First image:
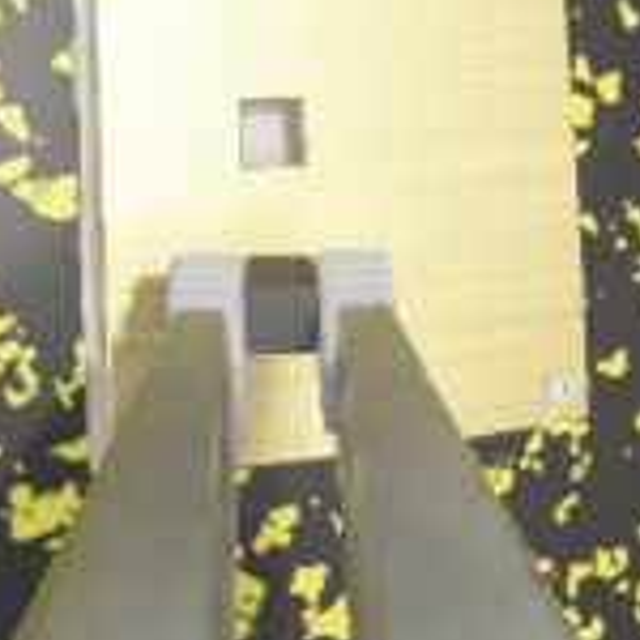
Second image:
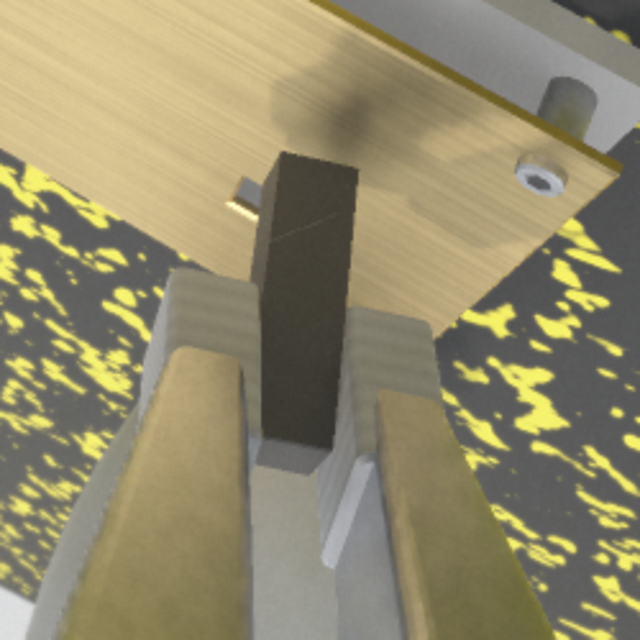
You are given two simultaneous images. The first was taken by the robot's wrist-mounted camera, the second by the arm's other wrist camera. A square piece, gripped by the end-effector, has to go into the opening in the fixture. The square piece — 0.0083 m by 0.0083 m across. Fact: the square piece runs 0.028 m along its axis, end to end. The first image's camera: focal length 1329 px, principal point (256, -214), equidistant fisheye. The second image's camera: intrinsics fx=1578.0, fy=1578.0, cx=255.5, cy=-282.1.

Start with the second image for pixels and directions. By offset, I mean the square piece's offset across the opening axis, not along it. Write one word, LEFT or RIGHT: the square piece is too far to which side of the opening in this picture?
RIGHT
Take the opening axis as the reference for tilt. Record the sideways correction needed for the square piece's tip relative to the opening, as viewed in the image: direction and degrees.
Right, 18°
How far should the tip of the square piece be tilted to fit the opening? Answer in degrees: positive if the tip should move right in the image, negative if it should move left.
+18°
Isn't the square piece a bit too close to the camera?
Yes
